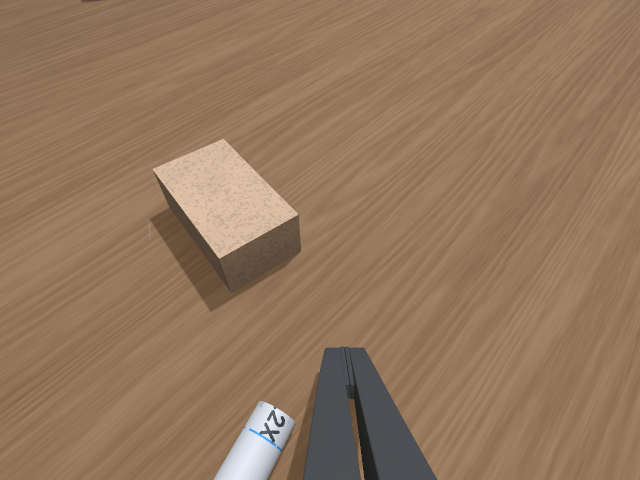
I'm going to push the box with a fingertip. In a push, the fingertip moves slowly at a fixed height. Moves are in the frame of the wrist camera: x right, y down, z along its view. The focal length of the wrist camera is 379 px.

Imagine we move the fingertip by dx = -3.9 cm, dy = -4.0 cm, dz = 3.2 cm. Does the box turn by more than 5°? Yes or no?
No

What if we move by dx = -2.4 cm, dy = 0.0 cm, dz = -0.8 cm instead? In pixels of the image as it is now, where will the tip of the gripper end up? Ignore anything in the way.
(282, 359)
